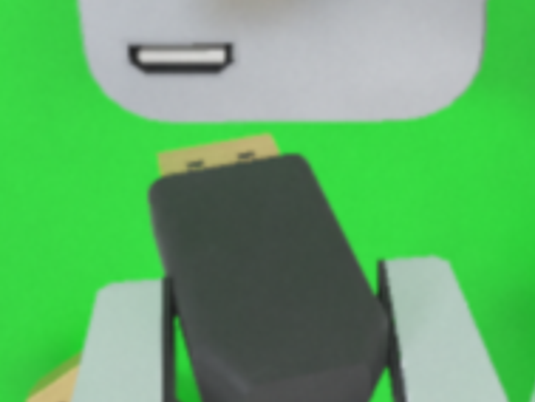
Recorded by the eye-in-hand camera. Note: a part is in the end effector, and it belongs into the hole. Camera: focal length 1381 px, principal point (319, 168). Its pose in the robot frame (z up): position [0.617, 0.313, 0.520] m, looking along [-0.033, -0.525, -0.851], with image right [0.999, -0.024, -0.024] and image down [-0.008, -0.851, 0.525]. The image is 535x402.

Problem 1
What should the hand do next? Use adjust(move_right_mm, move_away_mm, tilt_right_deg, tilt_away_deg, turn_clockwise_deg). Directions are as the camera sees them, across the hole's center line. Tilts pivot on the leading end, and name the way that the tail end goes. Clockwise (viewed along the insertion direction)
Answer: adjust(-6.8, -1.5, -16, 4, 1)
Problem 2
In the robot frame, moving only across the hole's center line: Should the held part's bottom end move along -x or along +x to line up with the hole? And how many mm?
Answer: -x, 6.2 mm
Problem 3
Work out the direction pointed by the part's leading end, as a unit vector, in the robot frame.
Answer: [-0.28, 0.00, -0.96]
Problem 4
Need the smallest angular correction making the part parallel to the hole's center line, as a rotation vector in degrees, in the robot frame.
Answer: [0, -16, 0]
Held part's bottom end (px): (215, 158)
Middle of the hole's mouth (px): (181, 59)
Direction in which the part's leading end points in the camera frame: [-0.26, -0.50, 0.83]
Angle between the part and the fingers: 16°
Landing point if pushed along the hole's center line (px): (228, 79)
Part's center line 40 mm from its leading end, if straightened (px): (179, 369)
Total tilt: 16°
